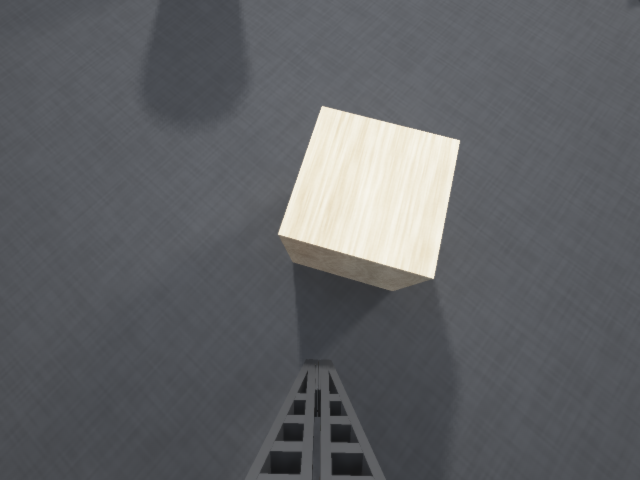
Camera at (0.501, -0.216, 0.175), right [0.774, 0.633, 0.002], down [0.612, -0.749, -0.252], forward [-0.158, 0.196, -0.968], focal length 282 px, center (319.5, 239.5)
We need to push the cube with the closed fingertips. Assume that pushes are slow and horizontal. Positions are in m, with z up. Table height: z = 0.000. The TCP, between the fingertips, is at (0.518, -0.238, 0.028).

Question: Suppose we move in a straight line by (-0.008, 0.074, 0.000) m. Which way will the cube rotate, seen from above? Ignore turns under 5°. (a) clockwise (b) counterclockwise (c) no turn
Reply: b

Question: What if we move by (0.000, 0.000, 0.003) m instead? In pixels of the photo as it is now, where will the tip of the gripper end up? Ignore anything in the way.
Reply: (318, 373)

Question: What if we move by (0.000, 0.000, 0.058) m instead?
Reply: (317, 413)

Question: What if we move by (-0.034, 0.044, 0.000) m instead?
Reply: (321, 257)

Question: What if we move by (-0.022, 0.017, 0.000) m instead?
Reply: (306, 314)
